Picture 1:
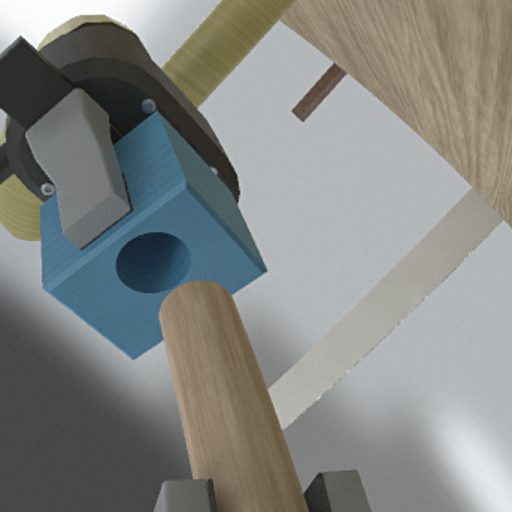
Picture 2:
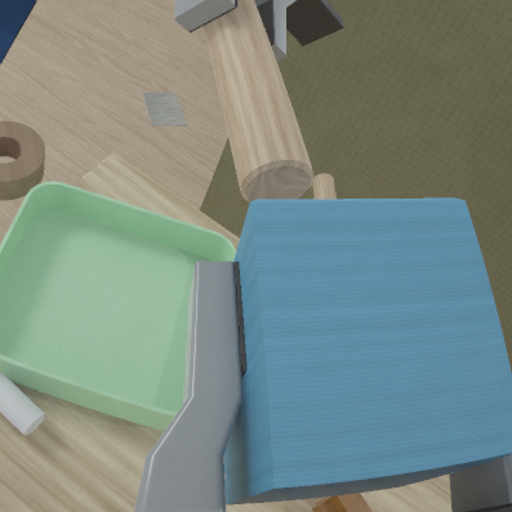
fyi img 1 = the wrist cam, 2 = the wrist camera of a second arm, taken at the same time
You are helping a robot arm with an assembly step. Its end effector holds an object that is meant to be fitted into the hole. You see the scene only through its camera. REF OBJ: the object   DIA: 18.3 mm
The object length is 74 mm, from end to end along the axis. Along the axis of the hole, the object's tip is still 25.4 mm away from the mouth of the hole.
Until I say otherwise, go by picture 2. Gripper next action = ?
Swing the object's tail end 5° right, pivoting on its tip. Shift the object 1.4 mm right and 7.8 mm to the near side. Then slide it straight in.
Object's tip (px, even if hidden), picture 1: (196, 310)
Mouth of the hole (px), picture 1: (153, 263)
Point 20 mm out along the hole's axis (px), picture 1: (165, 311)
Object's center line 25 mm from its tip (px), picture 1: (217, 380)
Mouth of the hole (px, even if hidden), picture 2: (296, 268)
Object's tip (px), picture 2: (278, 187)
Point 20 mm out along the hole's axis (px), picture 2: (284, 187)
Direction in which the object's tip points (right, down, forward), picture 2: [0.08, 0.79, -0.60]
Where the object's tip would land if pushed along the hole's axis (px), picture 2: (291, 284)
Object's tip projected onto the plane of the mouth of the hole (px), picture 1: (178, 249)
